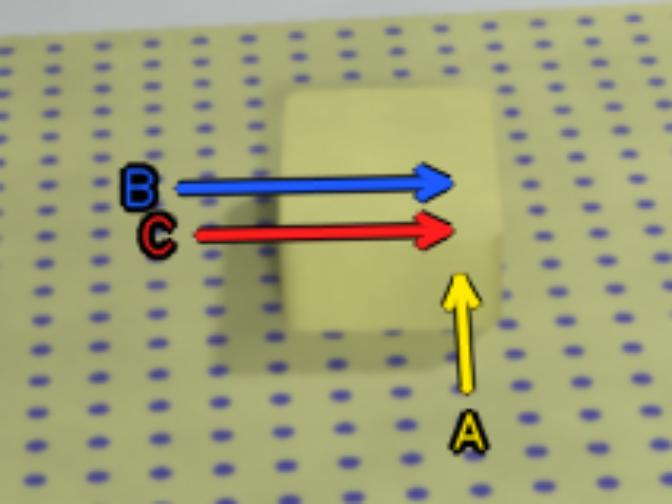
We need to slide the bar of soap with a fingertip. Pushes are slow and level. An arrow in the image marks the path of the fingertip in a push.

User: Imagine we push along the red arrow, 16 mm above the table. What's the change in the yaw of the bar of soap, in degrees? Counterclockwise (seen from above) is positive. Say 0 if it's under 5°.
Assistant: 40
